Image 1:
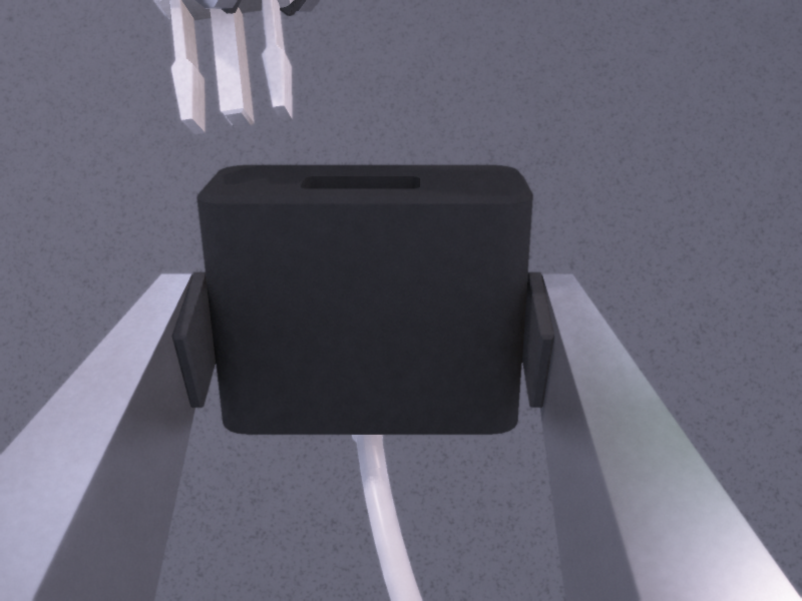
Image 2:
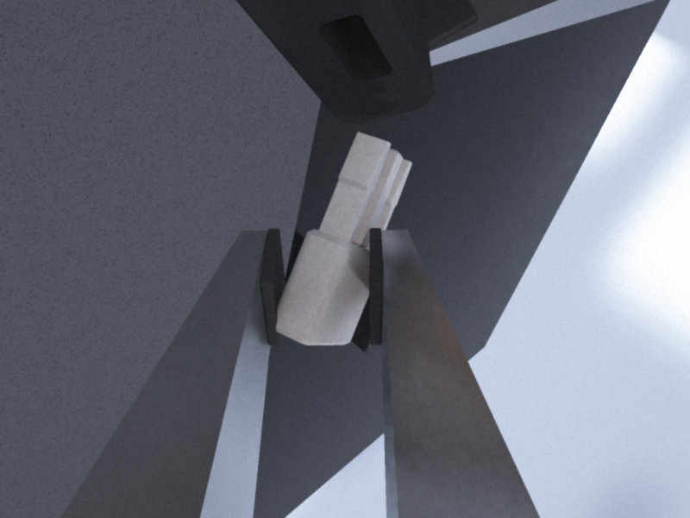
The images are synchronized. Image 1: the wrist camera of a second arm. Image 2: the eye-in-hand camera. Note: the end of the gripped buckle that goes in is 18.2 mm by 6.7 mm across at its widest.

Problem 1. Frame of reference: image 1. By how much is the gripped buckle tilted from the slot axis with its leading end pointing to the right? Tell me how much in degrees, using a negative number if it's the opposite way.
3
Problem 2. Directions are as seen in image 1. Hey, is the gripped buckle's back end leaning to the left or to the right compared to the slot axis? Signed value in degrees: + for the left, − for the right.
3
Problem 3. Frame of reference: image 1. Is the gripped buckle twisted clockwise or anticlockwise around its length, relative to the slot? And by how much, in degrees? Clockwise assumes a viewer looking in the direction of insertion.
clockwise, 1°
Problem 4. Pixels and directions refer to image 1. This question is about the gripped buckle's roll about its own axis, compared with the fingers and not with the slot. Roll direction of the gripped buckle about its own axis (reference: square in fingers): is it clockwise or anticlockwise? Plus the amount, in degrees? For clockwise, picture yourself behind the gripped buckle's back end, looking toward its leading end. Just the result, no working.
anticlockwise, 22°
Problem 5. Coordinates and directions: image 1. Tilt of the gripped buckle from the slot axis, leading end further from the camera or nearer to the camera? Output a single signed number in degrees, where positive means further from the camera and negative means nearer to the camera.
-32
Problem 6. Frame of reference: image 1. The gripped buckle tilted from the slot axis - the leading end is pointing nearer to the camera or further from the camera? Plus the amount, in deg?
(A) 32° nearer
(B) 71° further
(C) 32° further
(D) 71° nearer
A
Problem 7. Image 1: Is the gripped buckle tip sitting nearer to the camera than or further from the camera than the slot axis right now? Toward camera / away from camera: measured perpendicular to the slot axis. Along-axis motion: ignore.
further
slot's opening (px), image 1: [361, 182]
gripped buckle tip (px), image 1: [238, 120]
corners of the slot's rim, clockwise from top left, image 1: [305, 176], [419, 176], [420, 188], [299, 188]
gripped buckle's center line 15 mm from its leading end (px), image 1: [228, 31]
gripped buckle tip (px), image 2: [386, 148]
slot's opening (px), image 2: [357, 51]
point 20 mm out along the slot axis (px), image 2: [367, 155]
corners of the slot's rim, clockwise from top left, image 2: [315, 26], [359, 12], [394, 72], [356, 83]
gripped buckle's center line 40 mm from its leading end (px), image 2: [311, 336]
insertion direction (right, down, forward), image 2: [-0.08, -0.95, 0.29]
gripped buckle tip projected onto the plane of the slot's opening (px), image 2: [381, 105]
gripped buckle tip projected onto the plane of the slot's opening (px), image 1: [243, 179]
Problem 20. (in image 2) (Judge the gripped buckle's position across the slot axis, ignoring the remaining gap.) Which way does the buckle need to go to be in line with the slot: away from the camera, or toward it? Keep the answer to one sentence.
It needs to go toward the camera.
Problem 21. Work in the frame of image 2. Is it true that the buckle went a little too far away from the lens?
Yes
